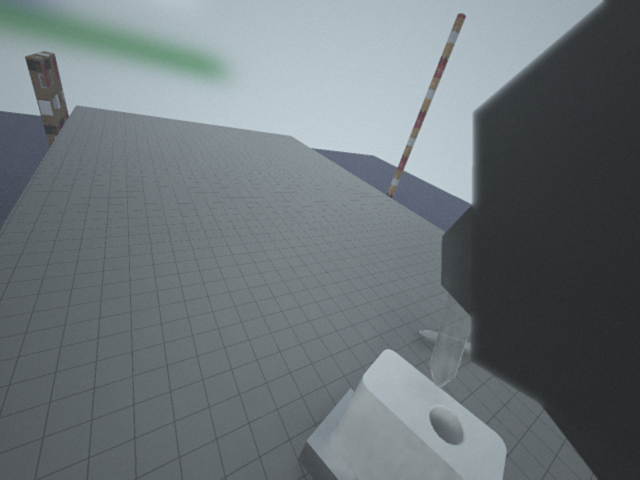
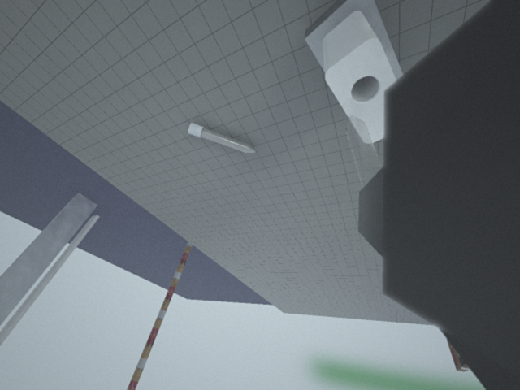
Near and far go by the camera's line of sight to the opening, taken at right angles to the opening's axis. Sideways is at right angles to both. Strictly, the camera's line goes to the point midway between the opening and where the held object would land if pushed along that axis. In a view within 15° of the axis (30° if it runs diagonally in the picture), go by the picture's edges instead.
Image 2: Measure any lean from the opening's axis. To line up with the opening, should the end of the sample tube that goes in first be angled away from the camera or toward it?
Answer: away
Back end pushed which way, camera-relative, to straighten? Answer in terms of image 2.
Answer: Toward the camera.
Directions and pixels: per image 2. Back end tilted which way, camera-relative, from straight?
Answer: Away from the camera.
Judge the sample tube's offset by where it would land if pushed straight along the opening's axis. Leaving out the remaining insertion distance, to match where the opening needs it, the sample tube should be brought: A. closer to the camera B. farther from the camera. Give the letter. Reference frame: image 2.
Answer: A
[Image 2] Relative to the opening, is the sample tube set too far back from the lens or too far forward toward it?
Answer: Too far back from the lens, 9.6 mm.
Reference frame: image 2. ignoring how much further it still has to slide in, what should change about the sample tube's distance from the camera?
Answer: make it closer
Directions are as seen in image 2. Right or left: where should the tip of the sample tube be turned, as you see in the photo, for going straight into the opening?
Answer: right
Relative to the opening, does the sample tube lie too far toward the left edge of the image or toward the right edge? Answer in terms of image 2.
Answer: It lies too far toward the left edge.
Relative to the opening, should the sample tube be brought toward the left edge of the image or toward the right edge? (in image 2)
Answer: It should be brought toward the right edge.
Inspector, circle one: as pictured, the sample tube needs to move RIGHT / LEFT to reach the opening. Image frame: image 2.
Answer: Right
